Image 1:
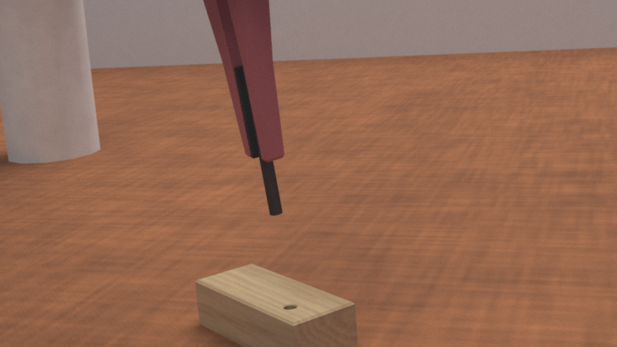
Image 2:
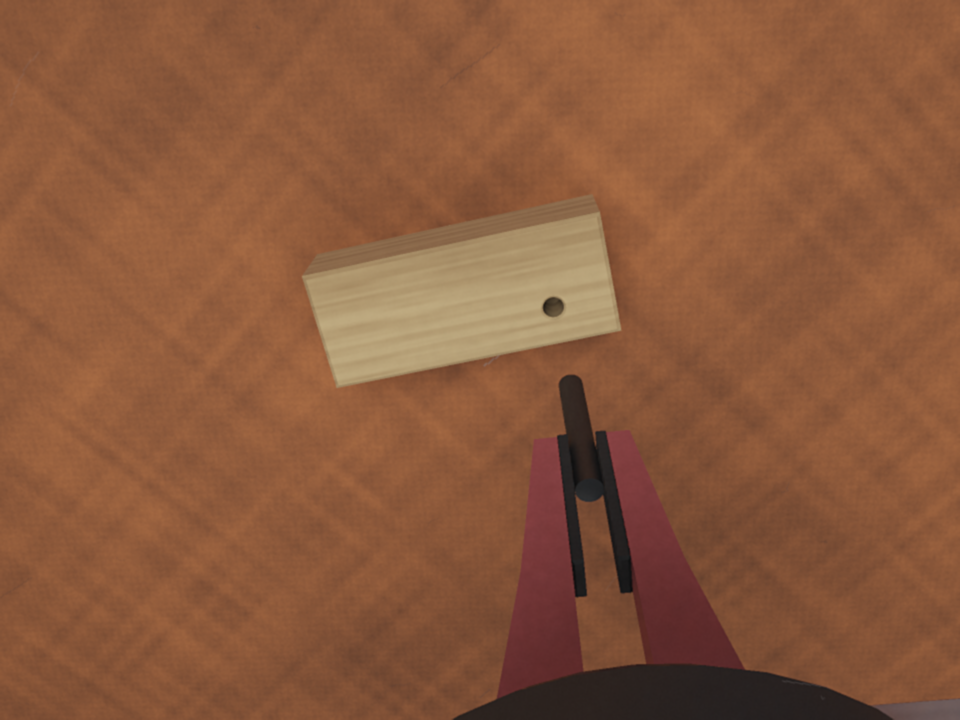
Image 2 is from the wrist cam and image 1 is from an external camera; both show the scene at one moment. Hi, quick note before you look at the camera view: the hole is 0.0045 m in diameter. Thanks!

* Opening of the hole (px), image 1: (290, 306)
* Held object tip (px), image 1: (276, 213)
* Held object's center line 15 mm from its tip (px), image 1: (268, 169)
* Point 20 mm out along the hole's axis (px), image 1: (285, 250)
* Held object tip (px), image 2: (570, 384)
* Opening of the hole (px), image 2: (553, 307)
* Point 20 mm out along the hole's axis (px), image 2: (558, 342)
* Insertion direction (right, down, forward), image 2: [0.02, -0.38, 0.93]
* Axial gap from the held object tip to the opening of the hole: 33.5 mm
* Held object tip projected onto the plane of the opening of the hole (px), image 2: (559, 320)
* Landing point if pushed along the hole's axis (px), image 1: (284, 309)

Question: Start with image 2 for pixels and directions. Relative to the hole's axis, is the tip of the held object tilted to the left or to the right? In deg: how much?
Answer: 0°

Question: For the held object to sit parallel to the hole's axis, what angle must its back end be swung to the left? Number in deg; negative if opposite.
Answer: 0

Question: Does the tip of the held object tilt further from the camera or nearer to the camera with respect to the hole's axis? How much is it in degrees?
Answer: Nearer, 7°

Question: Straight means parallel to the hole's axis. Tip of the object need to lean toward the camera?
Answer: No

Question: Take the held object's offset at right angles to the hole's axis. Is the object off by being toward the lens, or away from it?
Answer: Away from the lens, 3.0 mm.

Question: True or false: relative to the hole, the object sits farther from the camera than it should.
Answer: True

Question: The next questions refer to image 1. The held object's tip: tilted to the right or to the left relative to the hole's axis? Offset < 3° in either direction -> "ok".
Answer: Right

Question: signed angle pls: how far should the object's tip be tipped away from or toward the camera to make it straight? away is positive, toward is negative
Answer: -4°
